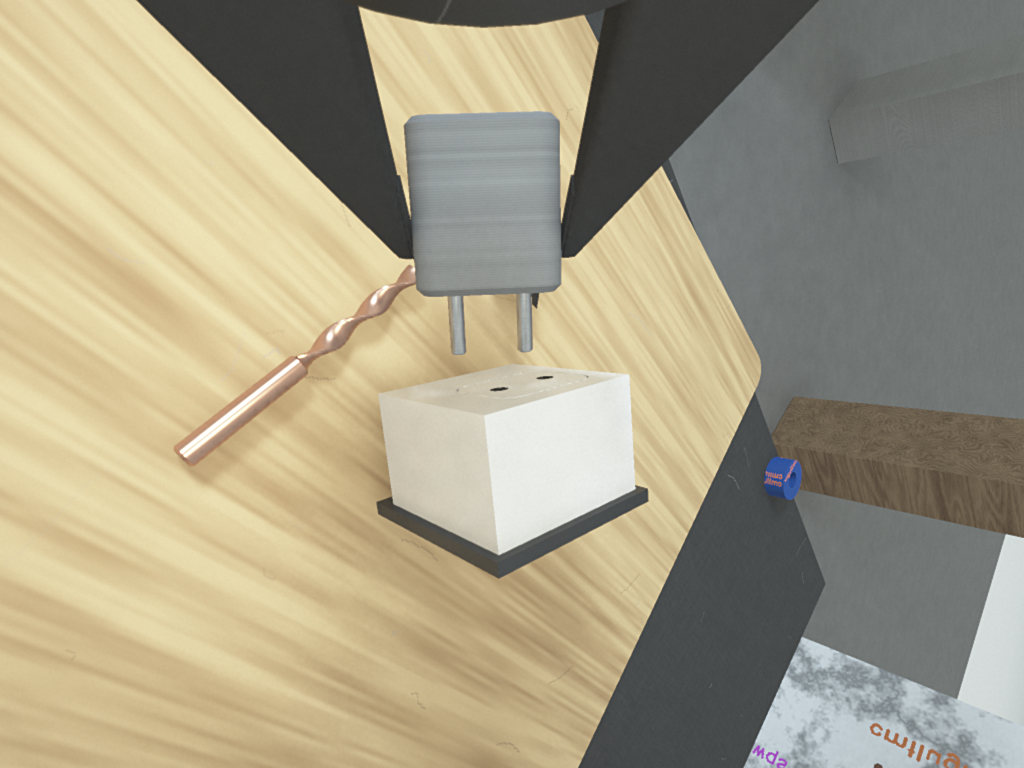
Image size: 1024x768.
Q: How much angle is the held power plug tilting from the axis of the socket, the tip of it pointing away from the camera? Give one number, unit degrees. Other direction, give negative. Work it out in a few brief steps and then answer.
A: Tip at [492, 352]
50 mm back along its center line: [483, 166]
If it were straight, that would be at [474, 168]
The difference has a component of 2.7 px closer to the camera
At about 0.68 px/mm, that's 2.7 / 0.68 = 4.0 mm
Its rear end leans asin(4.0 / 50) = 5° that way, so its tip points farther from the camera
=> 5
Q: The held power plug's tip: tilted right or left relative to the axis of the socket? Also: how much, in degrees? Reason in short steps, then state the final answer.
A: Tip at [492, 352]
50 mm back along its center line: [483, 166]
If it were straight, that would be at [474, 168]
The difference has a component of 10.3 px right
At about 3.76 px/mm, that's 10.3 / 3.76 = 2.7 mm
Its rear end leans asin(2.7 / 50) = 3° that way, so its tip points left
=> 3 degrees left
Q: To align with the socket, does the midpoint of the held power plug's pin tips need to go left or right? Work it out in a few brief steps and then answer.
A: Tip at [492, 352], socket at [522, 383]
Gap along the axis ≈ 12.1 mm
Pushed straight in, it lands at [496, 393]
Its miss has a component of 27.3 px left
Scale that way ≈ 3.33 px/mm
Offset = 27.3 / 3.33 = 8.2 mm
=> Right
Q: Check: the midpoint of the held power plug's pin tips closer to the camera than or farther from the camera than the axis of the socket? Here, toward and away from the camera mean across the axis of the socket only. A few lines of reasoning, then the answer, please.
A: Tip at [492, 352], socket at [522, 383]
Gap along the axis ≈ 12.1 mm
Pushed straight in, it lands at [496, 393]
Its miss has a component of 8.2 px closer to the camera
Scale that way ≈ 0.65 px/mm
Offset = 8.2 / 0.65 = 12.6 mm
=> Closer
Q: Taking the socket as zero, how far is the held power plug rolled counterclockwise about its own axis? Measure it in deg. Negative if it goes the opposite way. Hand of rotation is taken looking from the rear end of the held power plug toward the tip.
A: -38
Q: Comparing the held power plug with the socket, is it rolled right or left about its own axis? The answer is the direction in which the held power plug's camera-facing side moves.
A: Left
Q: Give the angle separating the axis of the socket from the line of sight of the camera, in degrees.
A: 79
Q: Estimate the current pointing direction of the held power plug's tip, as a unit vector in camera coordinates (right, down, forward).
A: [0.03, 0.96, 0.27]
